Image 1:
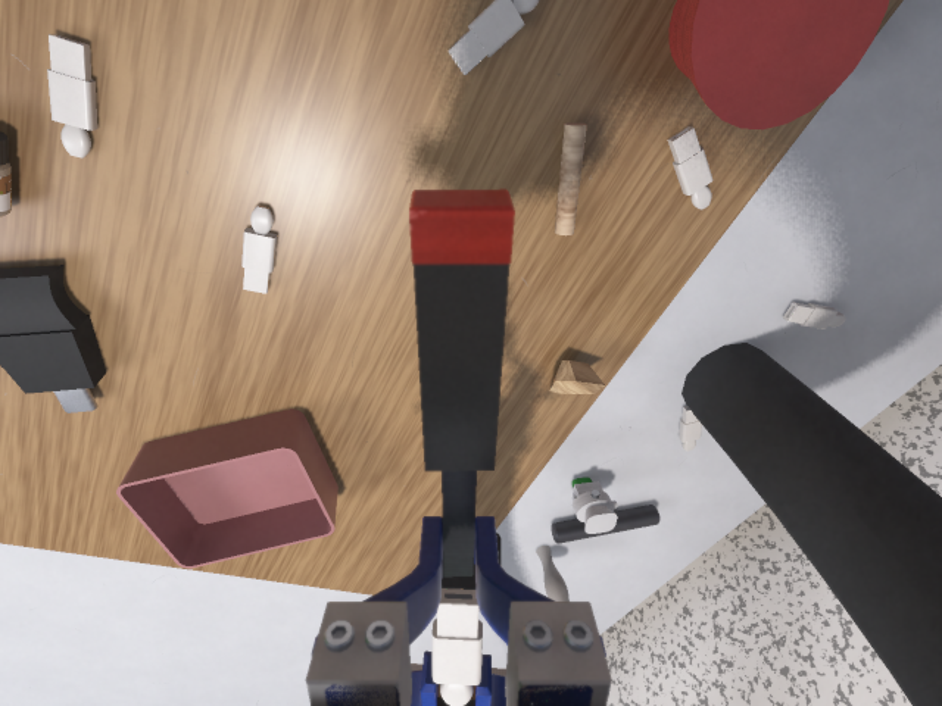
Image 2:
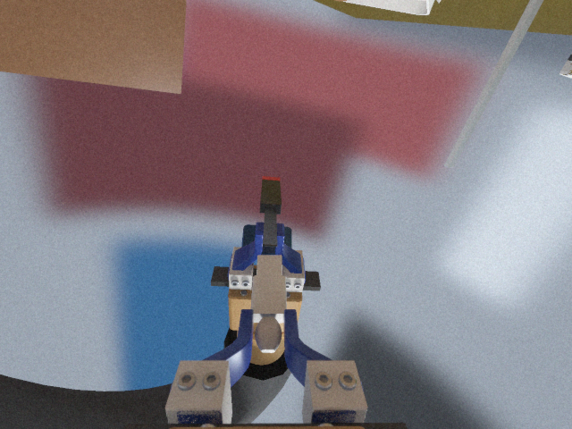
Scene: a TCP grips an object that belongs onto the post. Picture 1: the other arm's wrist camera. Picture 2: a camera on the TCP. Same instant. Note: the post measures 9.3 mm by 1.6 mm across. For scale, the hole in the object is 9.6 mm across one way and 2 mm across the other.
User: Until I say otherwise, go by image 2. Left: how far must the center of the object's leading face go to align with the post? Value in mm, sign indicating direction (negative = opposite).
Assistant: 0.0

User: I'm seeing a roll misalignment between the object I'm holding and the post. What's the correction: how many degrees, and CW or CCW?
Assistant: 4° CW

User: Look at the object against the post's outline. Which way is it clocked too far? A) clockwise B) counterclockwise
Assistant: B

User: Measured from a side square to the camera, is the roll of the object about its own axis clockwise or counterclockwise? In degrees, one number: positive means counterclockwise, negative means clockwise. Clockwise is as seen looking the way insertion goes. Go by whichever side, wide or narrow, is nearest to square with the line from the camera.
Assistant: 0

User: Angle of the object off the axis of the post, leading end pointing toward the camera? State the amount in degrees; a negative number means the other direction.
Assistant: +15

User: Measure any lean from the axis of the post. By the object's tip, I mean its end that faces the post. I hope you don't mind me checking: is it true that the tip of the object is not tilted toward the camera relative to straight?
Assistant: No

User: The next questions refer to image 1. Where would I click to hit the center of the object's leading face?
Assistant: [458, 596]

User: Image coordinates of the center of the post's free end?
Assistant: [458, 575]

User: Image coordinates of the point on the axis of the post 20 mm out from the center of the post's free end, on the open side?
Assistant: [458, 605]

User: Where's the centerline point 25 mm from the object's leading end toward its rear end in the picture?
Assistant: [457, 648]

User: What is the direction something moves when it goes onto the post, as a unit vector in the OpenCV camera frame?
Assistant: [0.00, -0.81, -0.59]

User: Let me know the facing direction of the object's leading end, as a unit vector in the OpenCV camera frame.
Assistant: [0.01, -0.93, -0.36]

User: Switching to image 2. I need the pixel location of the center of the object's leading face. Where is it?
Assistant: [269, 258]

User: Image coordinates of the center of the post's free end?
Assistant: [269, 246]

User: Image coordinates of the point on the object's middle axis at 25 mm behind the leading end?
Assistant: [269, 295]

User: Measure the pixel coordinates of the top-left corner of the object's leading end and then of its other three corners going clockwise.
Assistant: [257, 254], [281, 254], [281, 262], [257, 261]

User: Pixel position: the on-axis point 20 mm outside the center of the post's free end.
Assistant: [269, 264]

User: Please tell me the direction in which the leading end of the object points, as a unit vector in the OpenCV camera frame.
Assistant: [-0.01, -0.65, 0.76]

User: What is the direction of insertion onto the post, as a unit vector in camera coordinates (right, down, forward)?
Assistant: [-0.02, -0.43, 0.90]

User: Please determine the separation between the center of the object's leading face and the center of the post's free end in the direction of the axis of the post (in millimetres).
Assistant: 13.8

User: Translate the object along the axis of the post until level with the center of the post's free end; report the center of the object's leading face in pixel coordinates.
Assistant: [269, 246]

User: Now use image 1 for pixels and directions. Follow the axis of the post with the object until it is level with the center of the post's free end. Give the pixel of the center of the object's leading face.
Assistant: [458, 574]
